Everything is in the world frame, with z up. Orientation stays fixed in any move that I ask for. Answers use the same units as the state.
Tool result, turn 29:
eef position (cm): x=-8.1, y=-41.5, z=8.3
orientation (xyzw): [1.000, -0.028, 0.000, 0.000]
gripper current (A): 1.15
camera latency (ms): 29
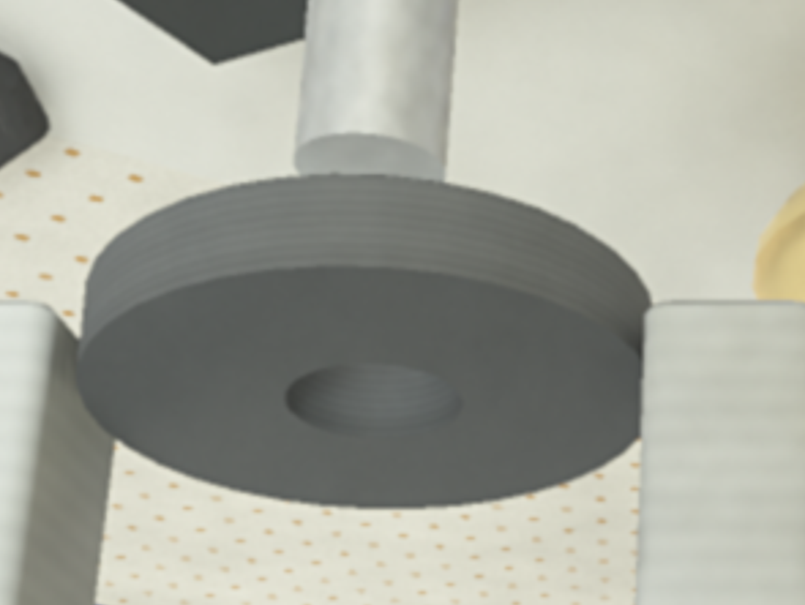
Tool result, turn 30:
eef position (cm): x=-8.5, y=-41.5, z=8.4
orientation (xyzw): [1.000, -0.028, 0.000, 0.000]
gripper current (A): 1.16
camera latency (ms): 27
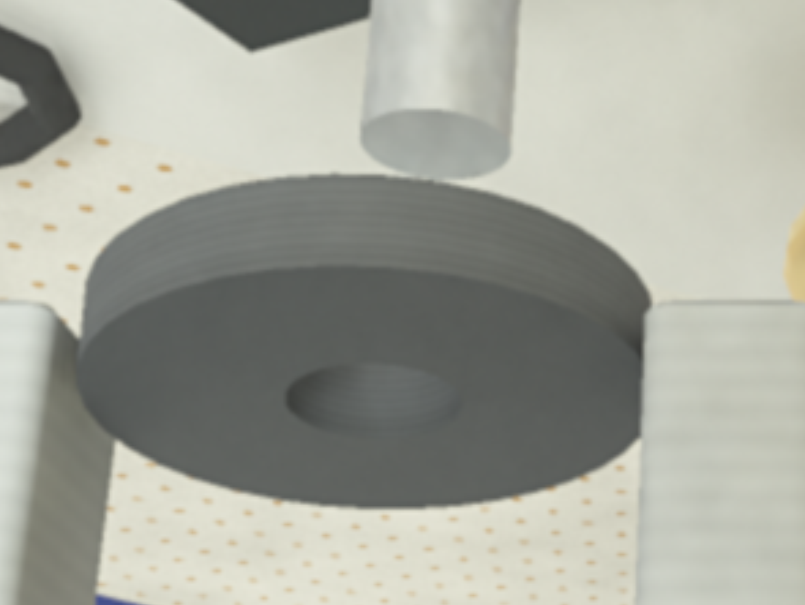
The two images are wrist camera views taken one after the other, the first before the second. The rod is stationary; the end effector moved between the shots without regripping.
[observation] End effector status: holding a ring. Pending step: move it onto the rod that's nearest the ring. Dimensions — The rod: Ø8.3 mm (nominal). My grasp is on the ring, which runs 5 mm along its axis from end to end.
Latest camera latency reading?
27 ms
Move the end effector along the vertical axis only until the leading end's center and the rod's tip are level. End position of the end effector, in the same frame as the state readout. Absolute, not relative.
x=-8.5, y=-41.5, z=7.4
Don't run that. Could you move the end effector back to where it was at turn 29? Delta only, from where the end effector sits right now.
x=0.4, y=0.0, z=-0.1
